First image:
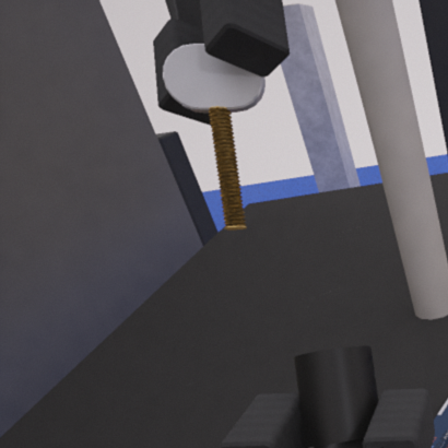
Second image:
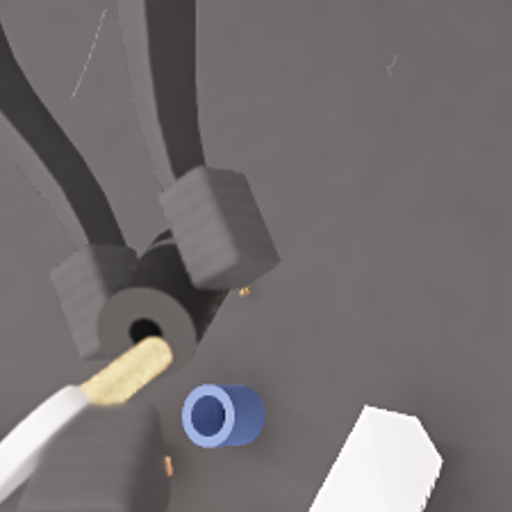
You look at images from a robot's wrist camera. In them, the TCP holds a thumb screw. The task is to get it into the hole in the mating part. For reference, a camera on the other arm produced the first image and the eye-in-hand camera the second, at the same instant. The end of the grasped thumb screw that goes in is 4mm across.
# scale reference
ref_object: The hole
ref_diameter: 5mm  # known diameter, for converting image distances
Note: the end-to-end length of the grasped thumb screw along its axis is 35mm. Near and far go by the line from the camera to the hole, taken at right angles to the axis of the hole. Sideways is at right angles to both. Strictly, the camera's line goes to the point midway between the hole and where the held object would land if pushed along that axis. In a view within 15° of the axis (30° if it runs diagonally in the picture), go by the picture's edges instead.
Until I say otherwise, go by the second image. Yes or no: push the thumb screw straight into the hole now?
No. Tilt the thumb screw's rear end 9° right and 6° toward the bottom of the picture, pivoting on its leading end. Move the thumb screw 10.3 mm left and 10.9 mm toward the bottom of the picture. Then slide it straight in.
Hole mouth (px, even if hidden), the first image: (333, 352)
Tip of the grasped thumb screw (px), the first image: (235, 228)
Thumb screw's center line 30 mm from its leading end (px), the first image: (214, 71)
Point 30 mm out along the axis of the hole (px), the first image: (313, 205)
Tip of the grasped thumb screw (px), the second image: (156, 353)
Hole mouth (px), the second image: (145, 334)
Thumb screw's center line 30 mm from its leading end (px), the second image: (12, 461)
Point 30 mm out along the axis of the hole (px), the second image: (72, 442)
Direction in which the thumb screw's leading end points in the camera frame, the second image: [0.25, -0.30, 0.92]
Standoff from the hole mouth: 27.0 mm
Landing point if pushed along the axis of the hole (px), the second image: (211, 265)
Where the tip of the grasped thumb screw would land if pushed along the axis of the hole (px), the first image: (252, 364)
